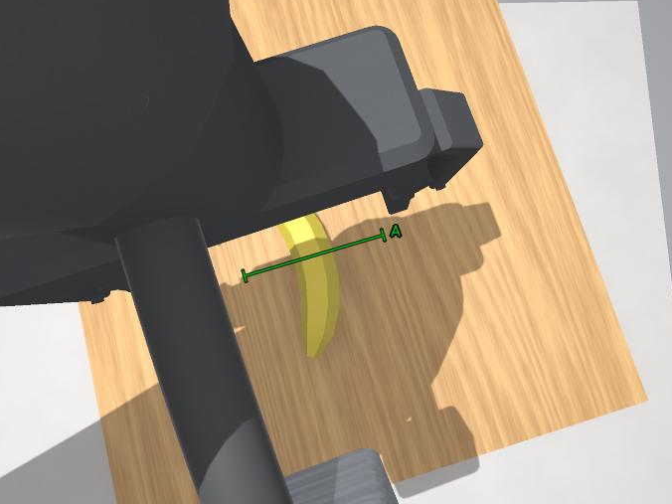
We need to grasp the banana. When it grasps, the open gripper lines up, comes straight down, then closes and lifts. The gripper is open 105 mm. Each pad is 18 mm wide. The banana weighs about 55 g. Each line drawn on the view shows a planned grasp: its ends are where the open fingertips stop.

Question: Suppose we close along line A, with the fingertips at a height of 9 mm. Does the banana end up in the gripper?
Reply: Yes
